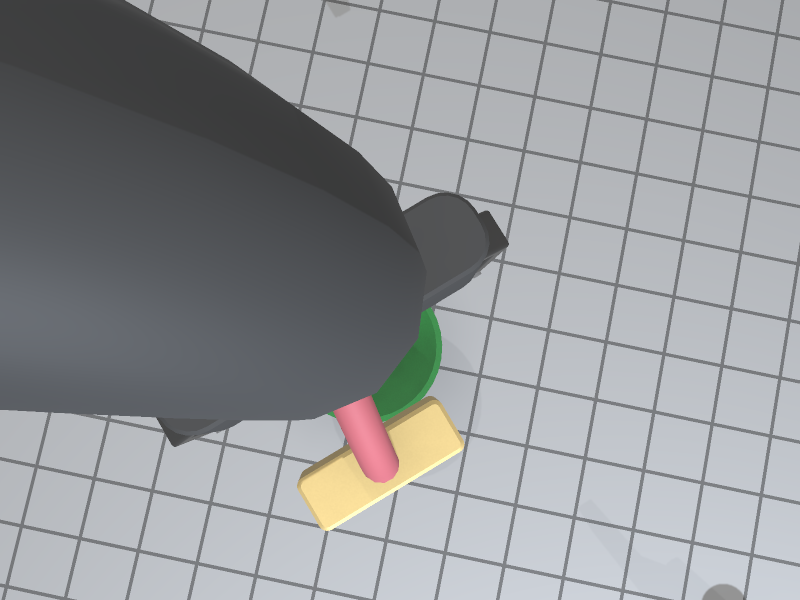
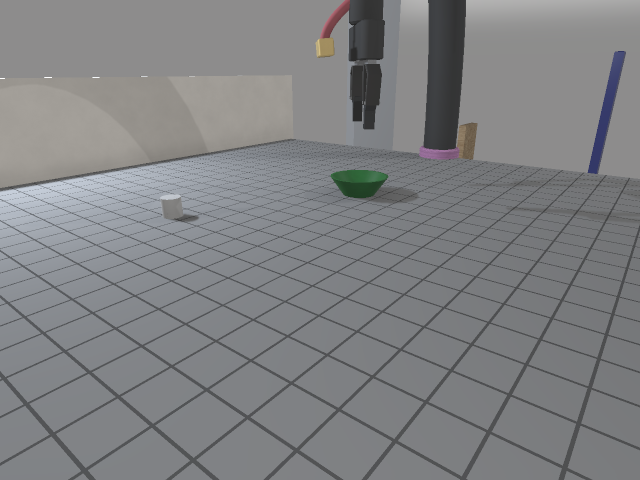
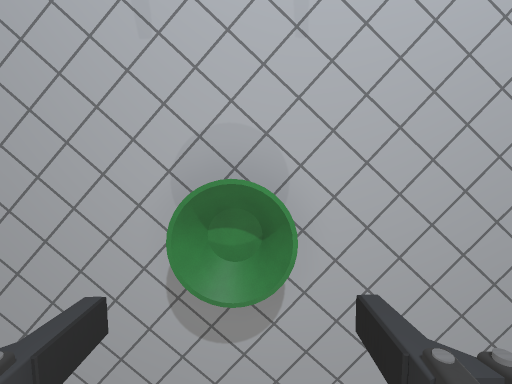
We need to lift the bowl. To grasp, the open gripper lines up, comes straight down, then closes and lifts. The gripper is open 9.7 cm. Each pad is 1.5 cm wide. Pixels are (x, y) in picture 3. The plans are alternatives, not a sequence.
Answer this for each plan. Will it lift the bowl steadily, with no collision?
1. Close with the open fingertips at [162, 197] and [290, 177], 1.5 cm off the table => No.
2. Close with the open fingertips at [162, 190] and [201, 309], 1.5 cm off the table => No.
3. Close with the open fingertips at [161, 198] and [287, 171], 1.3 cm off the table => No.
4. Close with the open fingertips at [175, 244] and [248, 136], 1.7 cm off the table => No.
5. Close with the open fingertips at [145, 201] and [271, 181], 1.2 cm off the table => No.
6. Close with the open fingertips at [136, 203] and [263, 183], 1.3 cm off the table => No.
